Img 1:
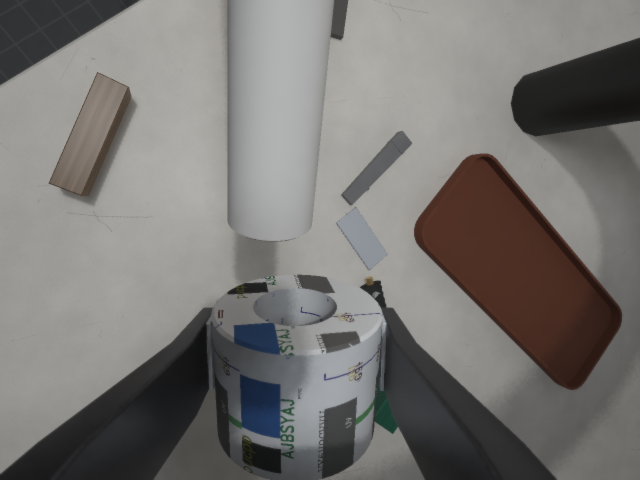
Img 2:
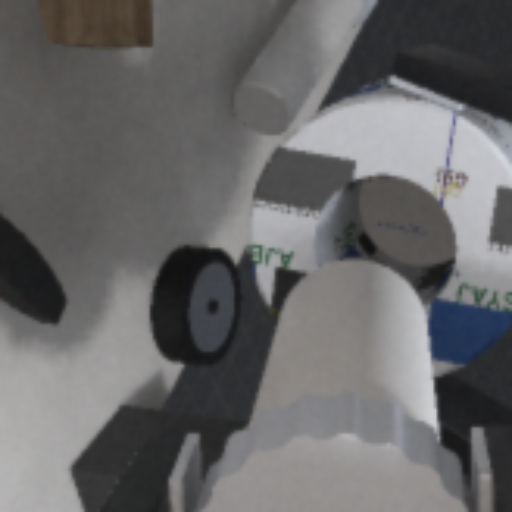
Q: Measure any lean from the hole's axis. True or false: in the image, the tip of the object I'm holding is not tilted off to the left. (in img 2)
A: False
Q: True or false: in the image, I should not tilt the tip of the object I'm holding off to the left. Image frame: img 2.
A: True
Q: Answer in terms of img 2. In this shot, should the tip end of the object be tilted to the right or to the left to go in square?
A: It should be tilted to the right.
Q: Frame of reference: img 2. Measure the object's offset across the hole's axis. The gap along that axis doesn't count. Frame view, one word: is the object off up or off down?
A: down
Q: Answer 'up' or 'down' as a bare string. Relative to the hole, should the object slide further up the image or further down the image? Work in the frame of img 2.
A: up
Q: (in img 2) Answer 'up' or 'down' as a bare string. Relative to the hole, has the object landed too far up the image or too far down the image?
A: down
